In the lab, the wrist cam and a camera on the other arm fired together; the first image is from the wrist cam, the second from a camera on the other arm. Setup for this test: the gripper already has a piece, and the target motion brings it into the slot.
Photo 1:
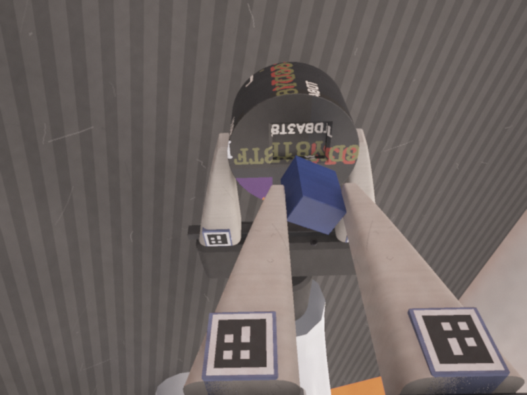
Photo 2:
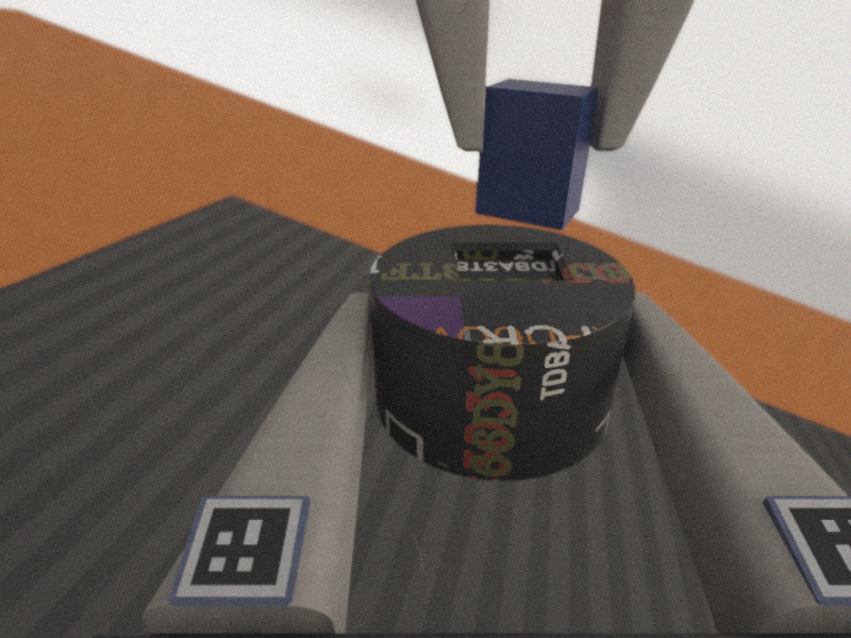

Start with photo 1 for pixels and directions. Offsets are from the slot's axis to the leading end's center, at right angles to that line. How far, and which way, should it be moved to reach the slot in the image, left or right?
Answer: 1 mm left
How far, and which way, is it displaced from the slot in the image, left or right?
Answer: 1 mm right
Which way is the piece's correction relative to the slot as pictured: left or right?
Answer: Left
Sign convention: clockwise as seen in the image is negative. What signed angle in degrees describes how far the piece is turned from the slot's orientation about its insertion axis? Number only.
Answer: -27.4
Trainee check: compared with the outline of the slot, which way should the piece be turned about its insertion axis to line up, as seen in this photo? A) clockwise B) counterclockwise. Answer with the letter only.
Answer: B
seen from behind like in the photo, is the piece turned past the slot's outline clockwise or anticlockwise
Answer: clockwise
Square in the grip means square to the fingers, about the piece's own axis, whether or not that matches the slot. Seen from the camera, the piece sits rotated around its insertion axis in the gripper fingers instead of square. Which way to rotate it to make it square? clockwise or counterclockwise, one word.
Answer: counterclockwise
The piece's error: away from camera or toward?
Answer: Away from the camera.
